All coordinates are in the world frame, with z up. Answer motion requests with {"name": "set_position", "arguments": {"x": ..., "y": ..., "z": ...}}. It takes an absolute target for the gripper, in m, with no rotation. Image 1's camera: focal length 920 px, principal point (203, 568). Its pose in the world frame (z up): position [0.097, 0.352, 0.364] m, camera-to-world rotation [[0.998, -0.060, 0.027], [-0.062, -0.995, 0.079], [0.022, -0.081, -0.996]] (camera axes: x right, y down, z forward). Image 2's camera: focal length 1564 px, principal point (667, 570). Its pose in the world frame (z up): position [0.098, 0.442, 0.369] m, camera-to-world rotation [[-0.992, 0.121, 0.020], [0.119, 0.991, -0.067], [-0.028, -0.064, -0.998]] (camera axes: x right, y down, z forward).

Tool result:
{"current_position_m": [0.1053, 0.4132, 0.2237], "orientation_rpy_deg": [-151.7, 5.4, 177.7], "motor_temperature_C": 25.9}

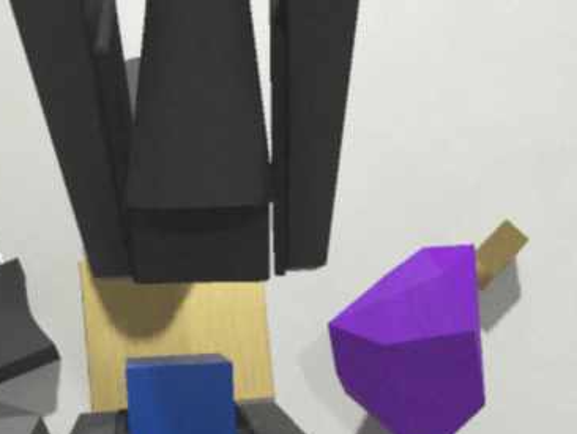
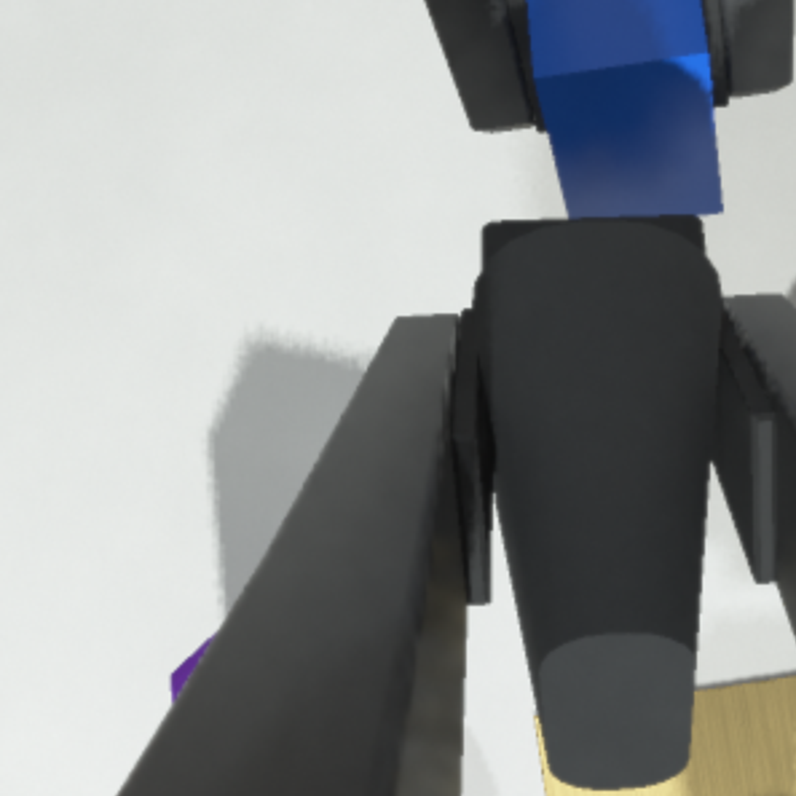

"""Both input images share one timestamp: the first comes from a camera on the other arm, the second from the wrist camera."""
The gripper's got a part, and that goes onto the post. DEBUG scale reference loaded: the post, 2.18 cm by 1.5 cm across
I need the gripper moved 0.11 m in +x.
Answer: {"name": "set_position", "arguments": {"x": 0.2153, "y": 0.4132, "z": 0.2237}}
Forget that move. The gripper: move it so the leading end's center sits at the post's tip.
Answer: {"name": "set_position", "arguments": {"x": 0.0997, "y": 0.3988, "z": 0.2263}}
